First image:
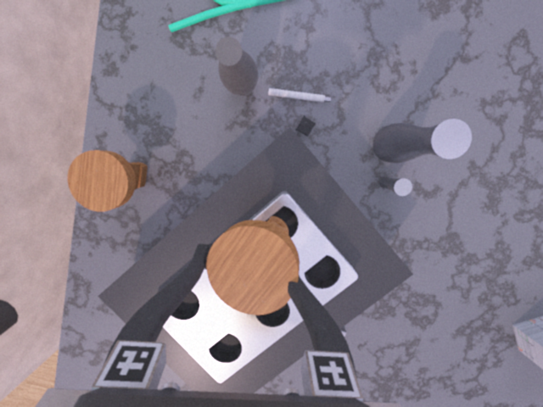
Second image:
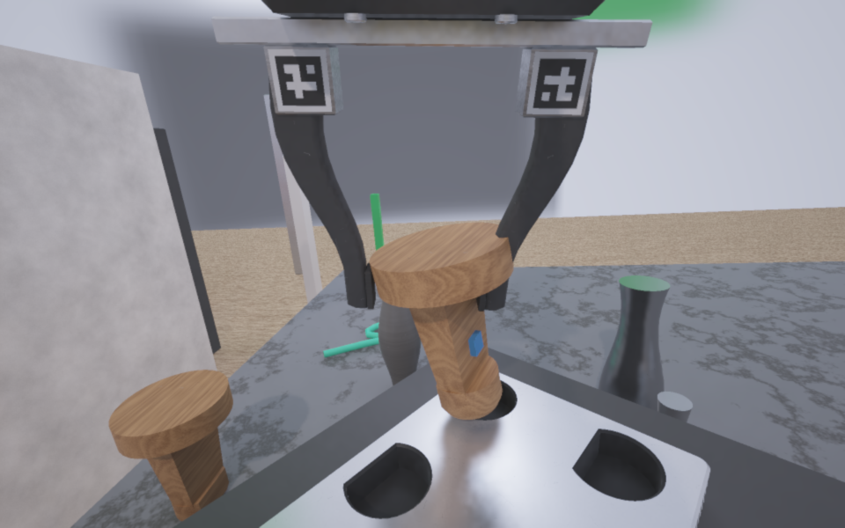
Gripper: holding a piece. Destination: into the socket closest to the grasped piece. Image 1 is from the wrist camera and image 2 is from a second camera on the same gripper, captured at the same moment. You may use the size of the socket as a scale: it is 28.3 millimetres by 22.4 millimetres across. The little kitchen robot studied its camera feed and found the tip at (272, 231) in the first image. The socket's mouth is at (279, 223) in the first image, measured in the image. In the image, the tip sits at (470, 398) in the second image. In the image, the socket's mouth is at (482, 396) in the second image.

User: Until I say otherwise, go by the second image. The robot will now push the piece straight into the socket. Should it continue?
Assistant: No. Swing the piece's back end 8° right and 3° away from the camera, pivoting on its tip. Roll it 14° clockwise, as seen from its back end. Shift the piece 4.9 mm right and 6.6 mm away from the camera. Then guide it straight in.
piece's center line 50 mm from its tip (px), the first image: (258, 256)
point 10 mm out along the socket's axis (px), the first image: (280, 227)
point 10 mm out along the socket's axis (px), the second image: (481, 376)
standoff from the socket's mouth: 3.5 mm
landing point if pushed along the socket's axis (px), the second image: (470, 405)
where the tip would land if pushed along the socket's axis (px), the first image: (272, 230)

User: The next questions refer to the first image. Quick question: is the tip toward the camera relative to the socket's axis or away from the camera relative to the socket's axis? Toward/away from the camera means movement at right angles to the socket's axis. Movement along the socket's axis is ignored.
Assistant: away

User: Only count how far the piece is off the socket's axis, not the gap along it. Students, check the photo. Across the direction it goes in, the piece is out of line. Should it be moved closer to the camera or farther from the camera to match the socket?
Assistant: Closer
